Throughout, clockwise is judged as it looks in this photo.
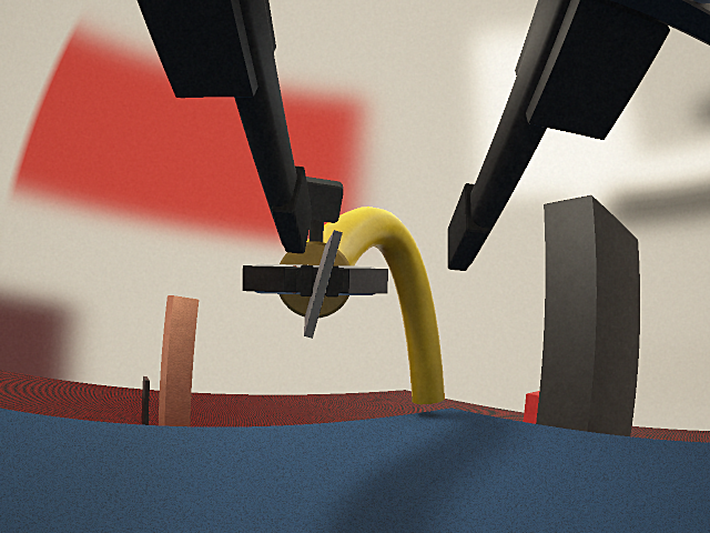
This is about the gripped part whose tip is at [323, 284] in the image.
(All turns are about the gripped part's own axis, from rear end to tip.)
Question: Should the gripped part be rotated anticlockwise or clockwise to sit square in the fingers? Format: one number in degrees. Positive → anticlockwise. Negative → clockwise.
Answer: +15
